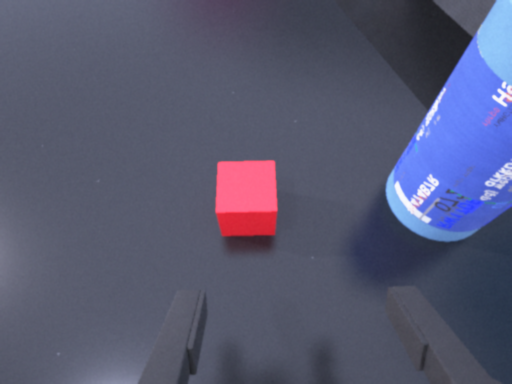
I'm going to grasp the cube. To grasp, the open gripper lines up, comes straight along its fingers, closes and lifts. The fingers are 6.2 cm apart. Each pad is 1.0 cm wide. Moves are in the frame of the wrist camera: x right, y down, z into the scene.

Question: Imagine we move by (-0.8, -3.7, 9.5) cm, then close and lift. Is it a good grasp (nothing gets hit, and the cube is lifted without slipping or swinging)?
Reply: Yes
